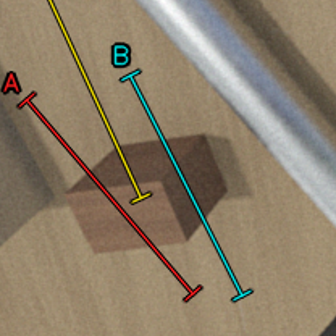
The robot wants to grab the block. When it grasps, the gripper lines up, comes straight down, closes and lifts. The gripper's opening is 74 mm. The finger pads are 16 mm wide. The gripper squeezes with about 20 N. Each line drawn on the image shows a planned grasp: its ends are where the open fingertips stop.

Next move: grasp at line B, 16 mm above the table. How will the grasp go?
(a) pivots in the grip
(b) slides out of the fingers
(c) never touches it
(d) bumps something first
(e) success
e
